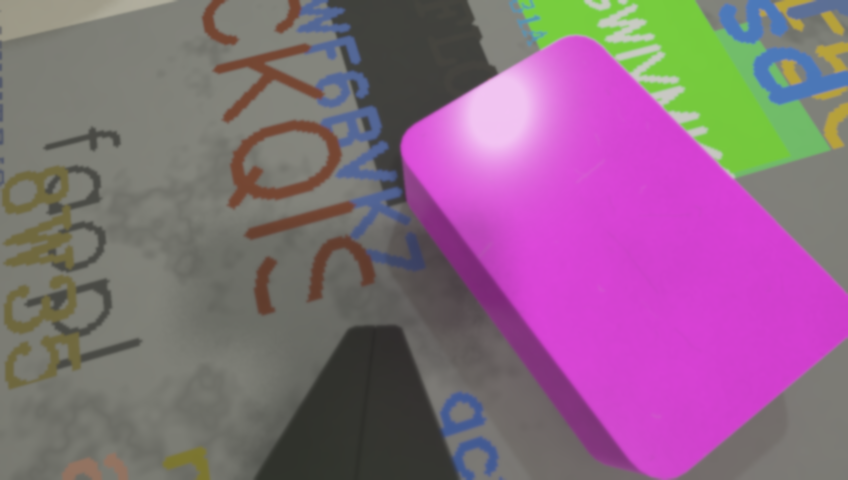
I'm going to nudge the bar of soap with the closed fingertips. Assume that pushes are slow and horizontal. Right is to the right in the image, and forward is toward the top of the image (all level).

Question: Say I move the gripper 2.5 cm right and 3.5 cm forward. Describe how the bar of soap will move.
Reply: It slides, and turns clockwise by about 25° (seen from above).
